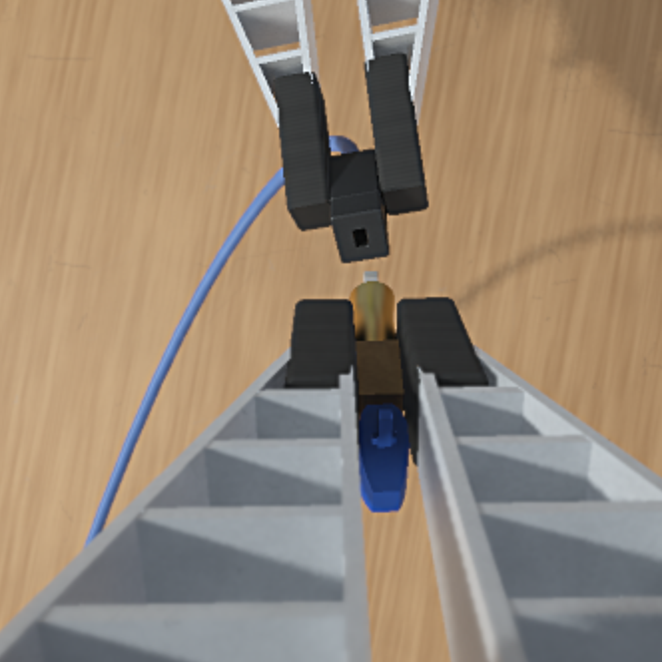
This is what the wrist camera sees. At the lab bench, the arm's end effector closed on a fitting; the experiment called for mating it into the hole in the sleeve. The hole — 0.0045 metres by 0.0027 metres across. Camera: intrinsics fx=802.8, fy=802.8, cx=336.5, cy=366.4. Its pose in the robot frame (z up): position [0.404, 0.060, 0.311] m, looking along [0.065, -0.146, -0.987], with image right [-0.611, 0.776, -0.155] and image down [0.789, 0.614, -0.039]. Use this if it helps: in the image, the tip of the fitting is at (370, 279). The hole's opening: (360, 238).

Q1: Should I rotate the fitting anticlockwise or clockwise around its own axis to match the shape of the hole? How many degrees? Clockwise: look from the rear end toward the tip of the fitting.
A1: Unclear from this view: probably between 14° clockwise and 15° anticlockwise. I'd look again from closer, or from another side.
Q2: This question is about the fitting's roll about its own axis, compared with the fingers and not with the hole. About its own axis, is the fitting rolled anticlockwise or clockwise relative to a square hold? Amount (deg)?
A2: Unclear from this view: probably between 10° clockwise and 19° anticlockwise. I'd look again from closer, or from another side.
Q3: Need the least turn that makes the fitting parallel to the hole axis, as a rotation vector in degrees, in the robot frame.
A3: [0, 0, 0]
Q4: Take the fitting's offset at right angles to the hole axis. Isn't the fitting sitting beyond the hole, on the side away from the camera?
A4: No
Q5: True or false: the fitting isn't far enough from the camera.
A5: True
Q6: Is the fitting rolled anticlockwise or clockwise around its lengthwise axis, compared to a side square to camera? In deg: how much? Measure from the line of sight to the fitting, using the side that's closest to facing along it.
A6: Can't tell exactly from this view: somewhere between 30° clockwise and 1° clockwise. I'd look again from closer, or from another side.
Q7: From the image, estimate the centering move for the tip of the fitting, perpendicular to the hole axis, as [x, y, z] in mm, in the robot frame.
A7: [6.2, 2.5, -7.1]
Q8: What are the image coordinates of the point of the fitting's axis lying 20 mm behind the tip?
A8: (376, 359)
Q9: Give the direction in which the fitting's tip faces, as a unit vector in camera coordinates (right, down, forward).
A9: [-0.02, -0.73, 0.69]
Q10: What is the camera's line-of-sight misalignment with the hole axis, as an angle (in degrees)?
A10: 37
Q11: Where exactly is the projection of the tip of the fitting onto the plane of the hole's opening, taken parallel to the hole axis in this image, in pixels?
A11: (365, 199)
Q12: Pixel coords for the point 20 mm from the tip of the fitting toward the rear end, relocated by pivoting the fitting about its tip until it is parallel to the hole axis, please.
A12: (375, 359)
